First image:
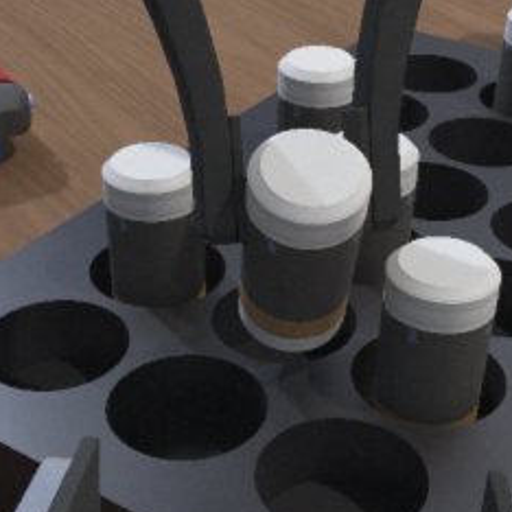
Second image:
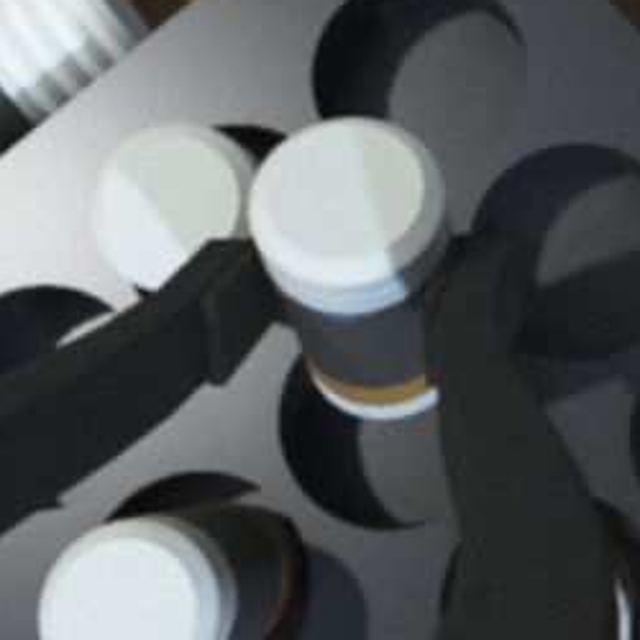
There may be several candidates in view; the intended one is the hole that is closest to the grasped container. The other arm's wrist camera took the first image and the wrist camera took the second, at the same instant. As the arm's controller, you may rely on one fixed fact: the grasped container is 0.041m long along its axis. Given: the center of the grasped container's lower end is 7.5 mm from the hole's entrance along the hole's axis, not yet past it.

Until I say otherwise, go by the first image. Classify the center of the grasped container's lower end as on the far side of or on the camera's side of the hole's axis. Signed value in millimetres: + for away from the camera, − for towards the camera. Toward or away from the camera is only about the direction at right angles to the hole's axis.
-8
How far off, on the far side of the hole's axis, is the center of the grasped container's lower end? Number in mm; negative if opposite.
-8
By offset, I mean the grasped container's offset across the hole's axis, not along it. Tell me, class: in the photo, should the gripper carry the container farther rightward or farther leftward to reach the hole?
It should carry it farther leftward.
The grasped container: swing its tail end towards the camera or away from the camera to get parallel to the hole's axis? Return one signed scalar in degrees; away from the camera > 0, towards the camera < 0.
+20.3
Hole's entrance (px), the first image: x=284, y=318
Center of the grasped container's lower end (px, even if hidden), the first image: x=290, y=312
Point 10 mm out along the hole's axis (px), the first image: x=285, y=277
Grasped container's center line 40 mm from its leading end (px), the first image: x=310, y=172
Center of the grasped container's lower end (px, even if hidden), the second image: x=391, y=349
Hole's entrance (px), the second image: x=390, y=415
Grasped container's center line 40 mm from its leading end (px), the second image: x=346, y=196
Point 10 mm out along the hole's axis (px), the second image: x=376, y=415
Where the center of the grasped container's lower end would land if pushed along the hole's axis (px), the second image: x=401, y=351
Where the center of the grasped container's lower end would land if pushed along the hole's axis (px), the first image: x=289, y=343
